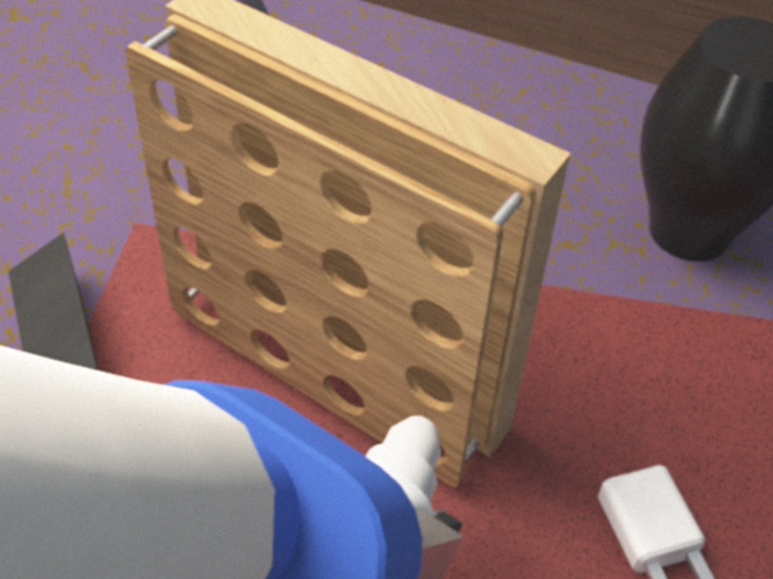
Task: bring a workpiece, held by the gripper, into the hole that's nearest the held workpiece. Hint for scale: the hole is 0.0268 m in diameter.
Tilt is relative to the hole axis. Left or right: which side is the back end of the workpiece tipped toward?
Right
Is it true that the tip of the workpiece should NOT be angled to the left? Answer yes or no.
yes
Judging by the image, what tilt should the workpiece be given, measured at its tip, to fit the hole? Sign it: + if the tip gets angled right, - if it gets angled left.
9°
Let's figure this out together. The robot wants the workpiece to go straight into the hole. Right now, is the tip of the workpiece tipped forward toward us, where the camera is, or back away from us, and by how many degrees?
Back away from us, 11 degrees.
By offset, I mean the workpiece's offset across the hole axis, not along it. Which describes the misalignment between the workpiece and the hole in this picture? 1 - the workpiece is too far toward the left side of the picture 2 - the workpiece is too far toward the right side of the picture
2
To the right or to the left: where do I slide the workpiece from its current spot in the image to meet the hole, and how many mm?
To the left, 8.6 mm
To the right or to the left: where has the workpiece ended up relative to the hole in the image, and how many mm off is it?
To the right, 8.6 mm
